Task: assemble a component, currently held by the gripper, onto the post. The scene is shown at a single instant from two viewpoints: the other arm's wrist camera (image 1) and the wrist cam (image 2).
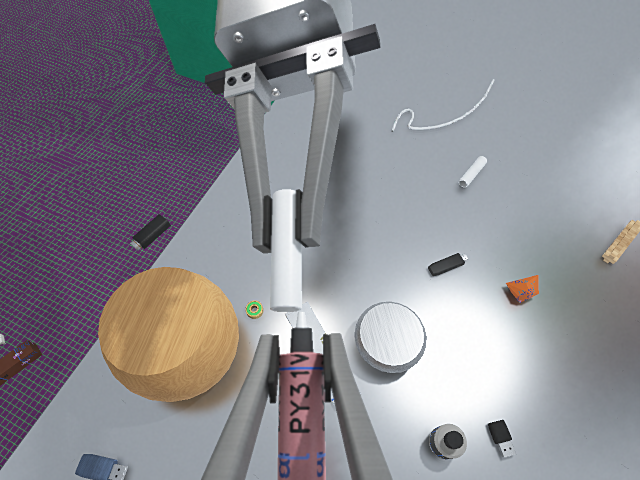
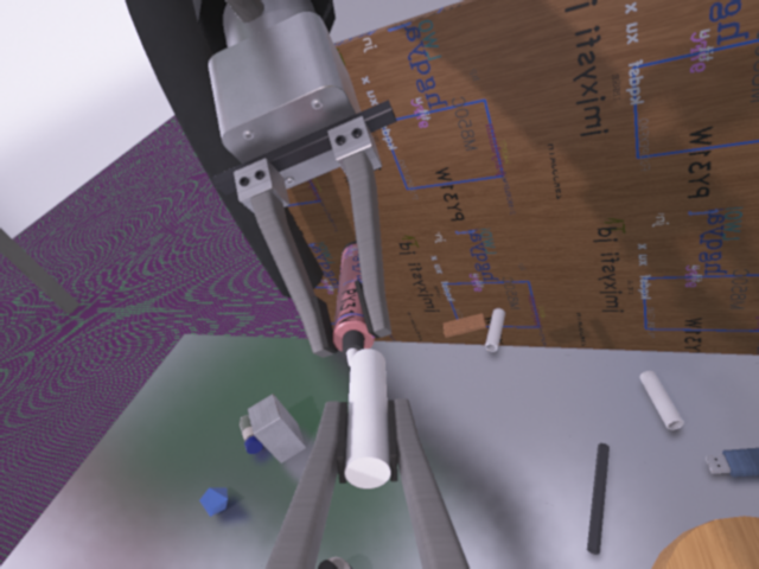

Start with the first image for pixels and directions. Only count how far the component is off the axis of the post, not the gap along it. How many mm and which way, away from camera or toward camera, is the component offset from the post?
1 mm away from the camera.
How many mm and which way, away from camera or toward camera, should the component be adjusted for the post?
1 mm toward the camera.
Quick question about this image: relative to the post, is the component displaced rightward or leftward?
It's displaced leftward.
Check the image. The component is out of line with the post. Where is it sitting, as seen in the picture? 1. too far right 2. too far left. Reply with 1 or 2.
2
